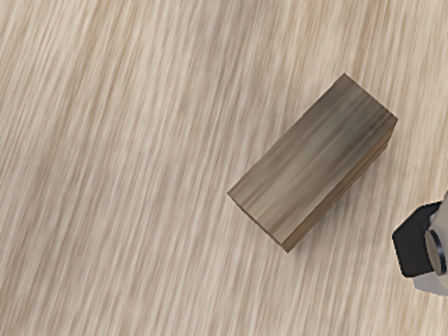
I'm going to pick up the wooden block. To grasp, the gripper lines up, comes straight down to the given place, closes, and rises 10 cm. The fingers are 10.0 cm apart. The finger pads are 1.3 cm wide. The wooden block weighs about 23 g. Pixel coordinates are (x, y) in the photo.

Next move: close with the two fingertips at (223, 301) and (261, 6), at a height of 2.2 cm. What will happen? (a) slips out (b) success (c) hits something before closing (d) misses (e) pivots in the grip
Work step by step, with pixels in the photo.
Way in: clear.
The fingers overlap it by 1.1 cm from their tips.
They meet a corner or a slope.
That's too steep for friction to hold.
Answer: a
